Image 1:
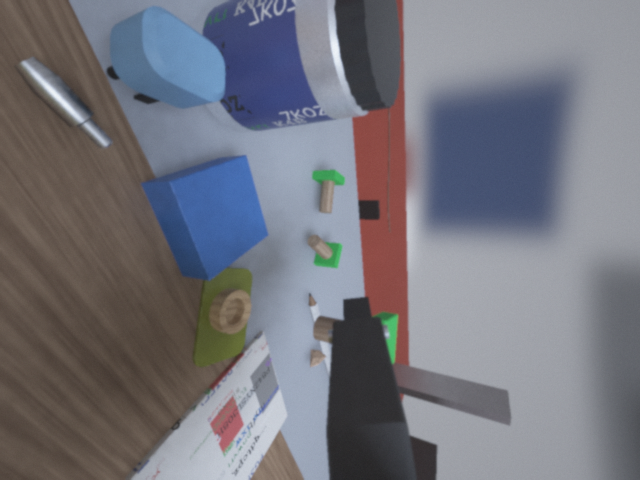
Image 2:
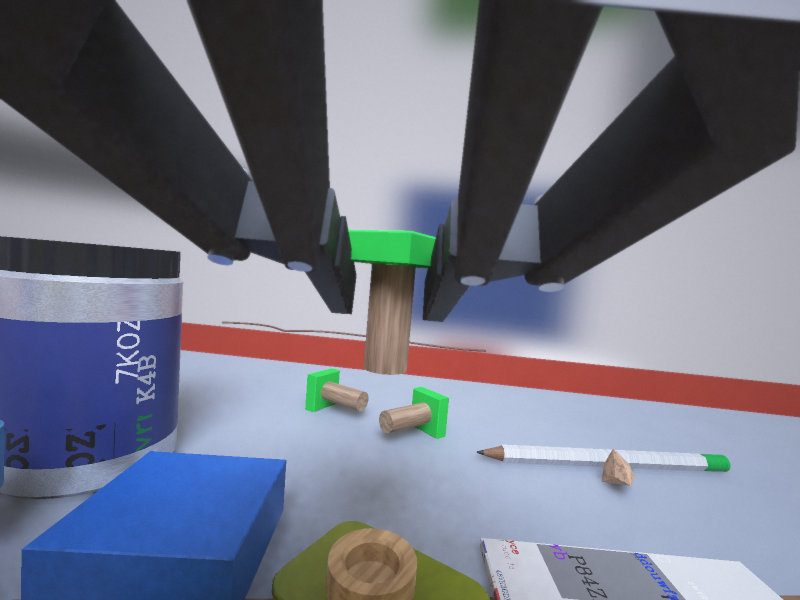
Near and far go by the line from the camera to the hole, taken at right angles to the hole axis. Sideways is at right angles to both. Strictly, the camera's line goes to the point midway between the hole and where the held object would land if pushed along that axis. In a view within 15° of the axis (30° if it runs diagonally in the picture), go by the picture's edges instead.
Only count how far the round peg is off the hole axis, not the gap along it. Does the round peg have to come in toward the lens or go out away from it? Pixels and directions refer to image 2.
in
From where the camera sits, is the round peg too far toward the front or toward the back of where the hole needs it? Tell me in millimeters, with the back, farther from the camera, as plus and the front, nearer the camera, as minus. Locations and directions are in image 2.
+0.8 mm
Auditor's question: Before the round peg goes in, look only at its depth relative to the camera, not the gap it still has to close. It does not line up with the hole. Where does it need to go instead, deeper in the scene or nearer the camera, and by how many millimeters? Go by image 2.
Nearer the camera, 0.8 mm
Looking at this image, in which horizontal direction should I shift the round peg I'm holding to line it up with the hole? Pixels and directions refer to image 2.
To the right.
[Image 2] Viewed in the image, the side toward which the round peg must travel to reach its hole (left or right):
Right
